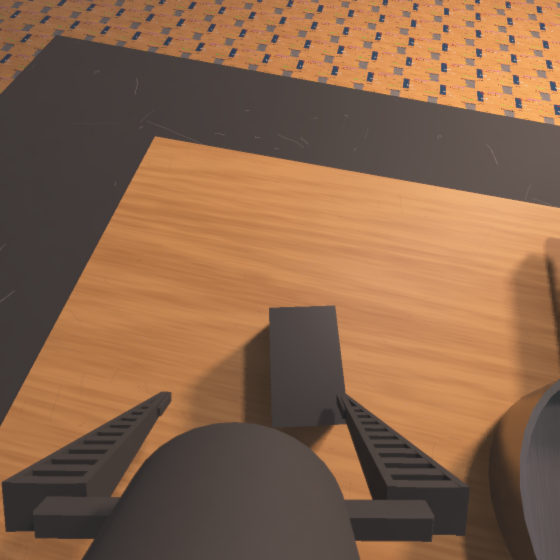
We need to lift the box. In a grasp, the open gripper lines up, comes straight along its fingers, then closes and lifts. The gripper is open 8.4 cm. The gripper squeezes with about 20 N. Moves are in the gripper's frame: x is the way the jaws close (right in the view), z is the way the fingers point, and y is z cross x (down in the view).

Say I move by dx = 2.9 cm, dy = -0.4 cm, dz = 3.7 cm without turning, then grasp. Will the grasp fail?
No
